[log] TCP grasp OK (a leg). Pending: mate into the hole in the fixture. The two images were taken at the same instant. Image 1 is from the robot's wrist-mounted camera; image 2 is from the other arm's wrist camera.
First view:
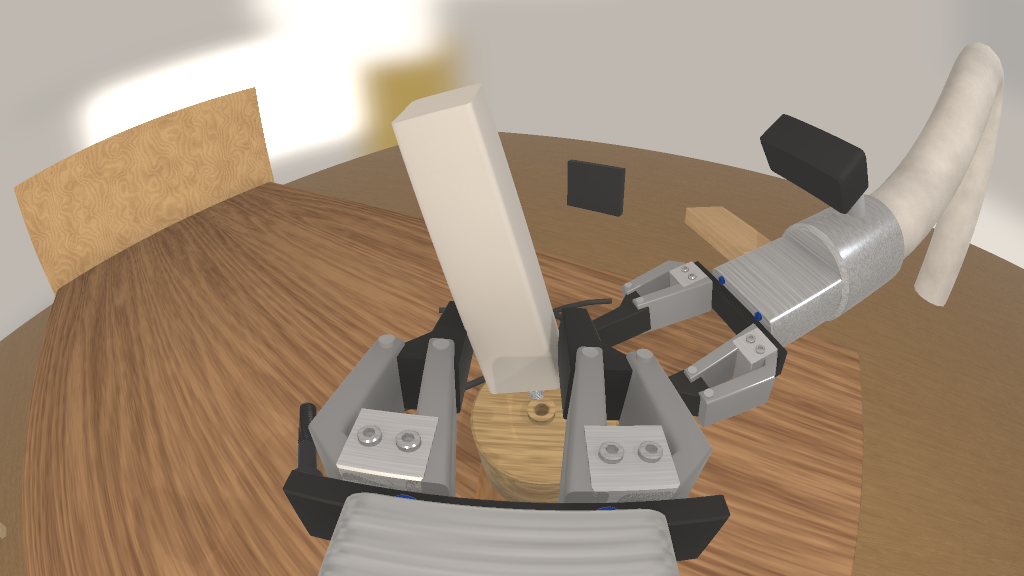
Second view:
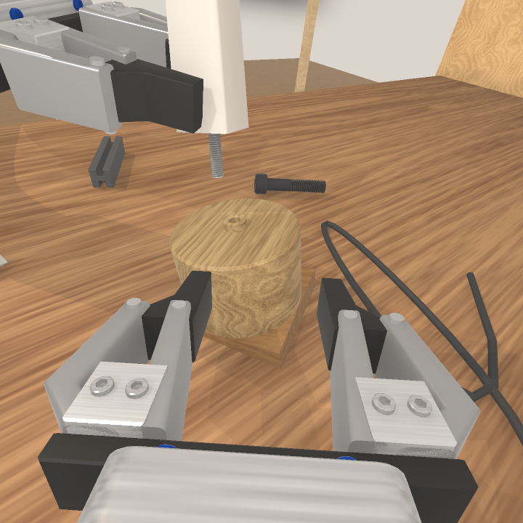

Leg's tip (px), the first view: (537, 394)
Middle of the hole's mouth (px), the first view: (541, 408)
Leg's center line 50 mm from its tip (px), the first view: (507, 306)
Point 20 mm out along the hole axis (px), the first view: (541, 384)
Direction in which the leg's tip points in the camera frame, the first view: [0.23, 0.73, 0.64]
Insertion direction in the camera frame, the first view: [0.07, 0.73, 0.68]
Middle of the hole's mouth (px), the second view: (234, 219)
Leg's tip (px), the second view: (217, 176)
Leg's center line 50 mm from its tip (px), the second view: (208, 54)
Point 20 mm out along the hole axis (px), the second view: (228, 183)
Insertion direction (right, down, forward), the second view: [0.09, 0.79, 0.61]
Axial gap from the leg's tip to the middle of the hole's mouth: 22.3 mm
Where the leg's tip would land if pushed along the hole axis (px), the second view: (224, 216)
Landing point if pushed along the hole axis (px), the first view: (537, 420)
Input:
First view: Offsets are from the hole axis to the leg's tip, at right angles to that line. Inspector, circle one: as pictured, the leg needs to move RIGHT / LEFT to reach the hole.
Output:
Right
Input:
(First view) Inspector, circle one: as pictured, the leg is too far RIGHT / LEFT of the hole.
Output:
Left
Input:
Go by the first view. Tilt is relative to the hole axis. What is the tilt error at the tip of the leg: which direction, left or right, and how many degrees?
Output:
Right, 9°
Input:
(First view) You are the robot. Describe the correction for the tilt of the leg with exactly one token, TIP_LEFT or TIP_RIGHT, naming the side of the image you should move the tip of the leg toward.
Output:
TIP_LEFT
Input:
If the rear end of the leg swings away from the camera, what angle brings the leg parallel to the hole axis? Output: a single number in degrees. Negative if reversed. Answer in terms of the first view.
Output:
-1
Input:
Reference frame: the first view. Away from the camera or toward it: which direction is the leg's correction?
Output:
Away from the camera.
